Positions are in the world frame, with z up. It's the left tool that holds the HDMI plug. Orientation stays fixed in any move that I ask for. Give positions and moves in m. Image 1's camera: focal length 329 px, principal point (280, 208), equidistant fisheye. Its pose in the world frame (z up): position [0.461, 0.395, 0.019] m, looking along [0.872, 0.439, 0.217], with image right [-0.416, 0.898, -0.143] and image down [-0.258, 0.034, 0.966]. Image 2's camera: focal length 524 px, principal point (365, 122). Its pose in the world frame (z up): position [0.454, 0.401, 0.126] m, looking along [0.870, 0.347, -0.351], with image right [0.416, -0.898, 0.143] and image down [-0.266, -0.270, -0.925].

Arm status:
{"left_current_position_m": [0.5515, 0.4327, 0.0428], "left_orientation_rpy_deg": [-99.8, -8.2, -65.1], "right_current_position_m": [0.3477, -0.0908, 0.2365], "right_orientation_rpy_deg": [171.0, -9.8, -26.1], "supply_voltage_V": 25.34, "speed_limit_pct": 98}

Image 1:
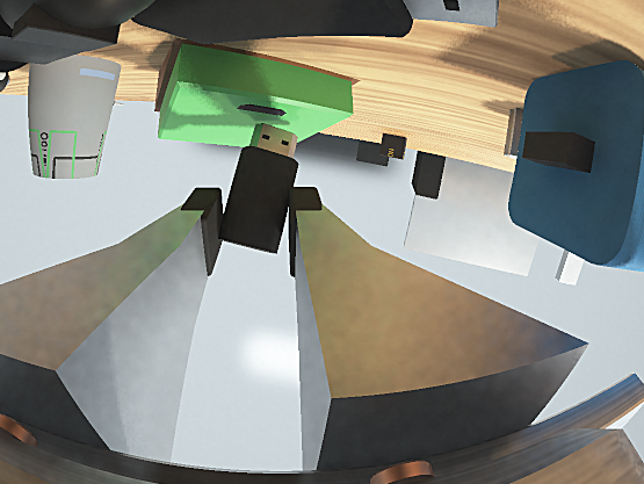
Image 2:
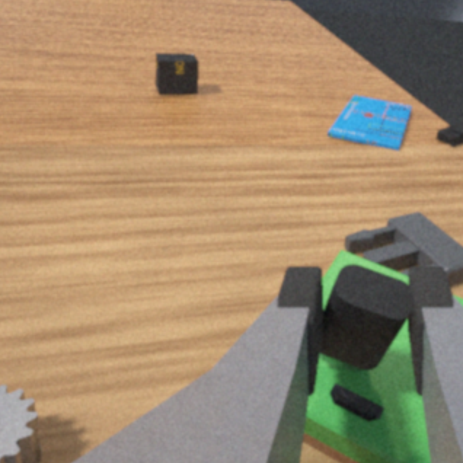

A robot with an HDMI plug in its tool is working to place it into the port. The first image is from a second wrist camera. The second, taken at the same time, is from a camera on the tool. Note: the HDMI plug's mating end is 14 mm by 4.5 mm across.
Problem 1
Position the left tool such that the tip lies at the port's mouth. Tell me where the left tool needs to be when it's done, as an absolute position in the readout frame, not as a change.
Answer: [0.5453, 0.4247, 0.0376]
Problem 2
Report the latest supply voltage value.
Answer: 25.34 V
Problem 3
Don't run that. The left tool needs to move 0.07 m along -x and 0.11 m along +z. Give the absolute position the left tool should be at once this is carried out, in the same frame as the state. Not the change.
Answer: [0.4815, 0.4327, 0.1528]
